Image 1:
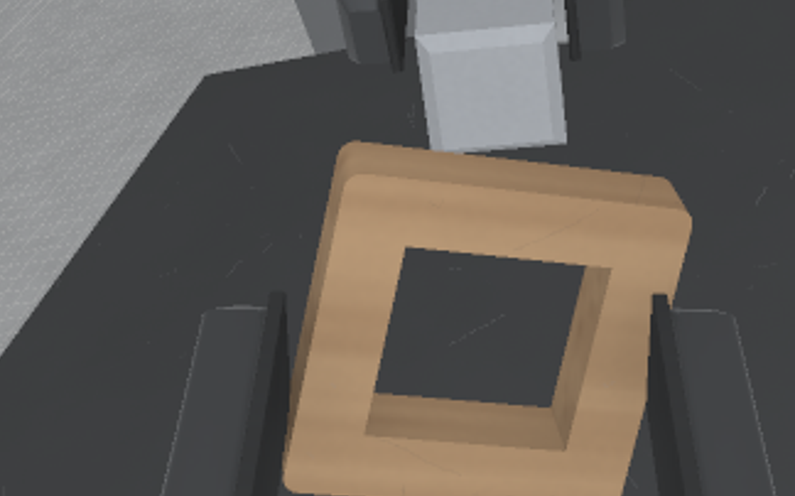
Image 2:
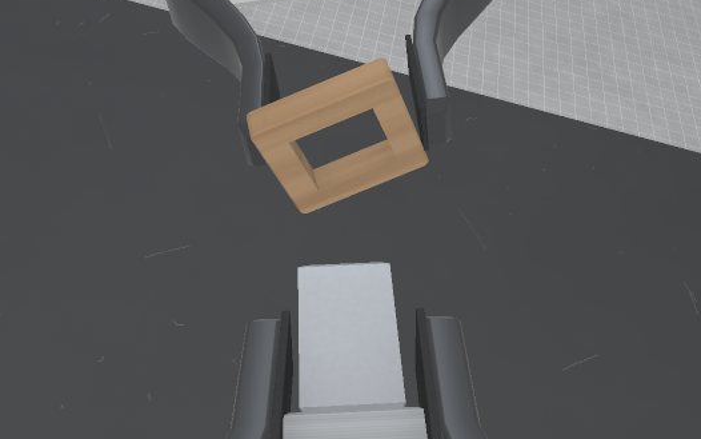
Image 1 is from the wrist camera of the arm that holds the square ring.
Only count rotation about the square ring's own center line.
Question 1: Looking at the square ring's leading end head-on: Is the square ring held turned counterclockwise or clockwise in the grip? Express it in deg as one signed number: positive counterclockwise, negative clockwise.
12
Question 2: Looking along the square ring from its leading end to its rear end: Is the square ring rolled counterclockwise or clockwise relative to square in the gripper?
Counterclockwise
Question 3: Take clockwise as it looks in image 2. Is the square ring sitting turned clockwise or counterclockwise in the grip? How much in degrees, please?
12° counterclockwise
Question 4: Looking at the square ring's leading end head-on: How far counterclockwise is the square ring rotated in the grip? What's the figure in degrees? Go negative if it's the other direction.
12
